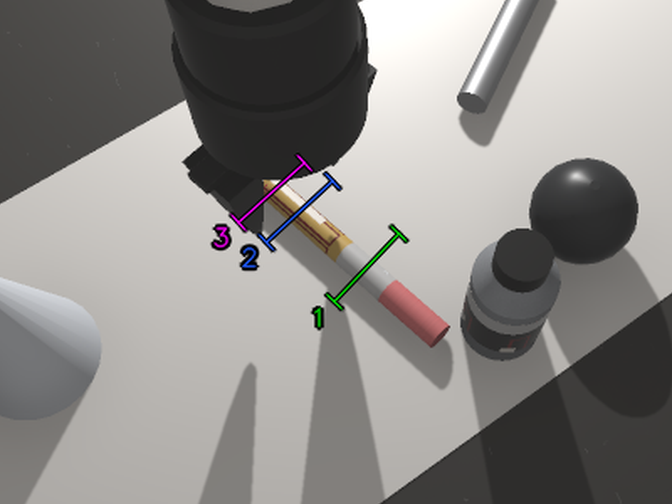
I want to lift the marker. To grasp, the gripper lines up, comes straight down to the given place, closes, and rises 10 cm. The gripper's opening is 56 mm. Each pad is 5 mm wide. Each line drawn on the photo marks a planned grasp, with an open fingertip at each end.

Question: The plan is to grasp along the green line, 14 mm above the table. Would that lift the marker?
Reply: No.
